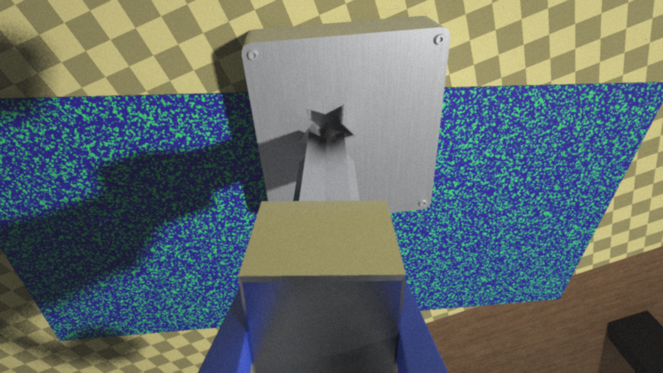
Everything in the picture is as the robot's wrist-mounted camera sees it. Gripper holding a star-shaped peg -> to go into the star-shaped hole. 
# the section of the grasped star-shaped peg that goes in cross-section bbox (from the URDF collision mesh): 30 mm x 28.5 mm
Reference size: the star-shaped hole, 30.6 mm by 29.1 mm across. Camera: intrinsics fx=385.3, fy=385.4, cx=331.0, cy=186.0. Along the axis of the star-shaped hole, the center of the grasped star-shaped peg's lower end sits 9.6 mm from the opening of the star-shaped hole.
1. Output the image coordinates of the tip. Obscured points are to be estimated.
[326, 153]

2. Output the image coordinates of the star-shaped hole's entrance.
[326, 130]

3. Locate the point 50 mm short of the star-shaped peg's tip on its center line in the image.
[326, 198]

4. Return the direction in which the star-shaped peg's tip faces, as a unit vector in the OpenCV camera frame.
[0.00, -0.47, 0.88]

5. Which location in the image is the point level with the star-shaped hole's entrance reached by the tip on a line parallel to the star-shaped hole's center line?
[325, 145]

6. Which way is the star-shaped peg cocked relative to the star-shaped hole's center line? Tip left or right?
right

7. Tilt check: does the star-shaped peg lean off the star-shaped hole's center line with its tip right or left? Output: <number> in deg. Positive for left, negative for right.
-4.8

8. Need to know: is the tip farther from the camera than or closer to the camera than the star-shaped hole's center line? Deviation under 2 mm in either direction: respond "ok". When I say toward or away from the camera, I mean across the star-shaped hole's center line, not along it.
farther

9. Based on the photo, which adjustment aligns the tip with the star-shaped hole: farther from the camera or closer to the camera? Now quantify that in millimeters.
closer, 8.8 mm

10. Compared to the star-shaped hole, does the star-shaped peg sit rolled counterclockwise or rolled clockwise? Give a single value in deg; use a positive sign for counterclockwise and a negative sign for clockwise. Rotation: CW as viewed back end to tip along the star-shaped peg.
-2.9

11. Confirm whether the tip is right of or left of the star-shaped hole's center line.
left

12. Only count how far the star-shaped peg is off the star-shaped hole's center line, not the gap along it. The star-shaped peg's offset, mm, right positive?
-2.2 mm

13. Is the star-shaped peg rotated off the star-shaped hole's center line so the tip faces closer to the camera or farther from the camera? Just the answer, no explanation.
farther

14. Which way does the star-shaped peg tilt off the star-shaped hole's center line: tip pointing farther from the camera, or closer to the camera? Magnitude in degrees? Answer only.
farther, 7.4°
